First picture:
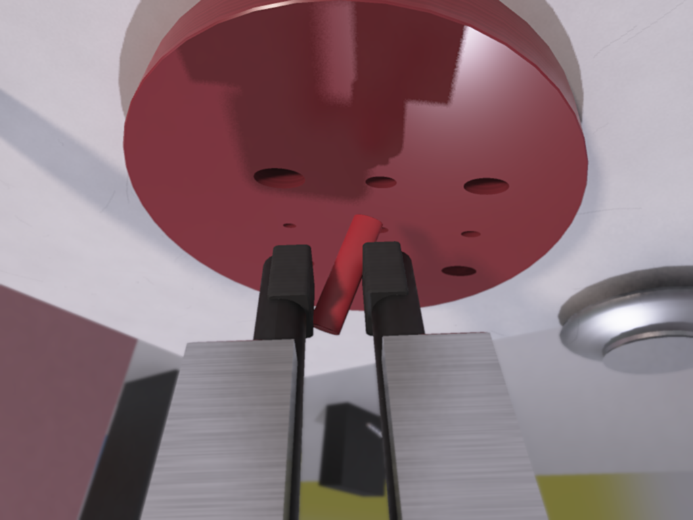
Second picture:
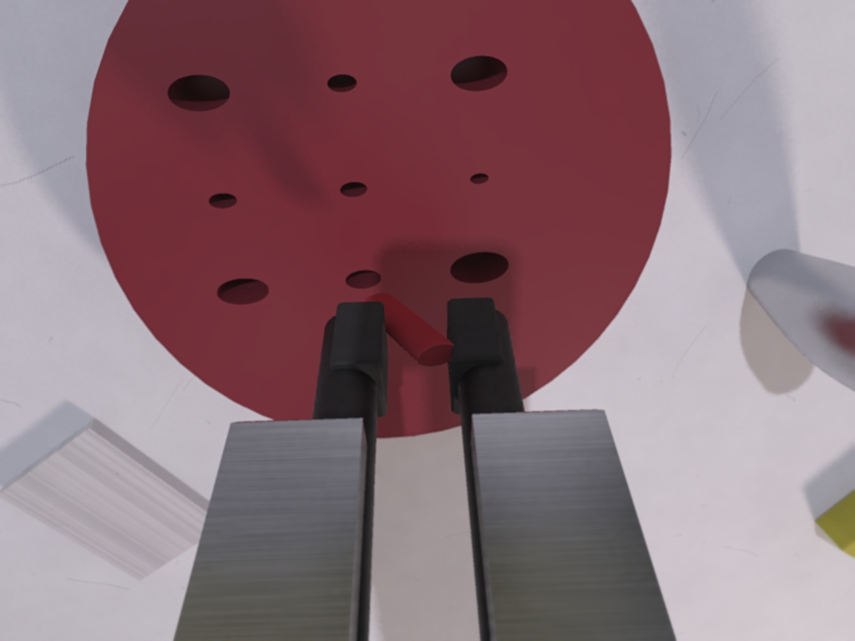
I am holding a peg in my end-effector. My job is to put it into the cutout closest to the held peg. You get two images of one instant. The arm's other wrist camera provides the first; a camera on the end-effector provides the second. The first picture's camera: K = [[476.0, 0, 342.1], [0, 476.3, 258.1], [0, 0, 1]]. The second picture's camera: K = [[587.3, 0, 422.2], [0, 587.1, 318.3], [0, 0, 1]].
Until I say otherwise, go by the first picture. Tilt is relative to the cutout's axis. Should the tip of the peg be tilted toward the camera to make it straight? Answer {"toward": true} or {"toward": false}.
{"toward": false}

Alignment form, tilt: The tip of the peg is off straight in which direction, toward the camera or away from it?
The tip is off straight by 8° toward the camera.

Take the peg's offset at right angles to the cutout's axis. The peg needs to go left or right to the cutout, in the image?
Right

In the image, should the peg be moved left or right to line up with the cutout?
Right

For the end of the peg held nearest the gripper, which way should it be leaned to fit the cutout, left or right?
right

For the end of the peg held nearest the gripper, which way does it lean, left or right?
left

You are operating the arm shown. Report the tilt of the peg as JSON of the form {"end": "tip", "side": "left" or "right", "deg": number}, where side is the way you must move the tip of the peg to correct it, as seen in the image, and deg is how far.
{"end": "tip", "side": "left", "deg": 16}
